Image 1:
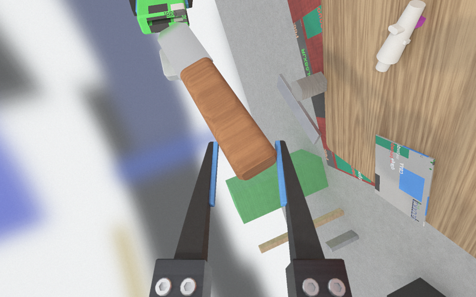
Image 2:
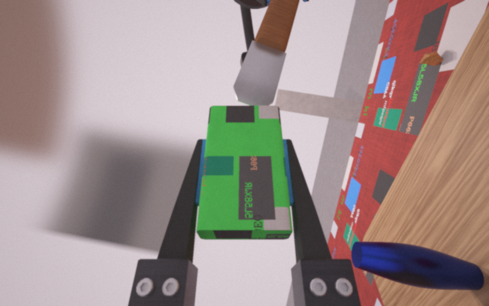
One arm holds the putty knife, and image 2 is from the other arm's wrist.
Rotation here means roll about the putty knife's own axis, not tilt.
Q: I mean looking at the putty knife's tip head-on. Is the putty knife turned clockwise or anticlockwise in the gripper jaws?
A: Clockwise
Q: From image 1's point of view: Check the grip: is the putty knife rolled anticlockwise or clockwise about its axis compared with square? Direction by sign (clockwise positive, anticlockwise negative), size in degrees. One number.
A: -13
